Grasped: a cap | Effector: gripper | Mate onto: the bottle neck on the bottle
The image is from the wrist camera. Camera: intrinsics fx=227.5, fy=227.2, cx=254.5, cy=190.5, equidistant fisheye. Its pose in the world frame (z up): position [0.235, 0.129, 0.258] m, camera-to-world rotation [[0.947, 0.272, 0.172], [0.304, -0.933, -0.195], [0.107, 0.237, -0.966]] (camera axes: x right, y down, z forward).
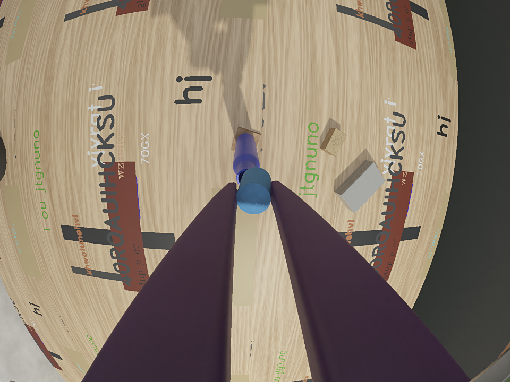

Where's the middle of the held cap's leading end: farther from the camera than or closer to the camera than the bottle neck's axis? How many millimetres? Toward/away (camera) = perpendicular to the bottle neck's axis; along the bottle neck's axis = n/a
farther, 0.8 mm
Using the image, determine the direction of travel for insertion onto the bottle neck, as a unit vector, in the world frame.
[0.00, 0.20, -0.98]
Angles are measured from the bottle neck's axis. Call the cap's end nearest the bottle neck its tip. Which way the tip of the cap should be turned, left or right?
It should be turned to the left.
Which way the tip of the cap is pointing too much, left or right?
It points too much to the right.
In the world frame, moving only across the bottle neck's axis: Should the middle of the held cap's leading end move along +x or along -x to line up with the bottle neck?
-x
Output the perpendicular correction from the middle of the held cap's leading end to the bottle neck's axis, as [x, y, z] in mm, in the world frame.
[-5.5, -1.4, -0.3]
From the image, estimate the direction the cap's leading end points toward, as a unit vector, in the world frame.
[0.11, 0.24, -0.96]
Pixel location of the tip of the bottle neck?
[246, 178]
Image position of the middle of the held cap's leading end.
[256, 180]
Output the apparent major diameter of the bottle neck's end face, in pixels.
21 px
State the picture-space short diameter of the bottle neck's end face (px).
19 px
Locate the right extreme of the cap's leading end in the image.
[271, 180]
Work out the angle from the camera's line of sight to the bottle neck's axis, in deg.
21 degrees
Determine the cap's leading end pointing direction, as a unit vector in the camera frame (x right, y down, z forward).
[0.07, -0.42, 0.90]
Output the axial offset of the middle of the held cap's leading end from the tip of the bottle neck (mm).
2.9 mm
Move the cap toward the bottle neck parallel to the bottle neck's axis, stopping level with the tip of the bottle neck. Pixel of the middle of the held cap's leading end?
[256, 179]
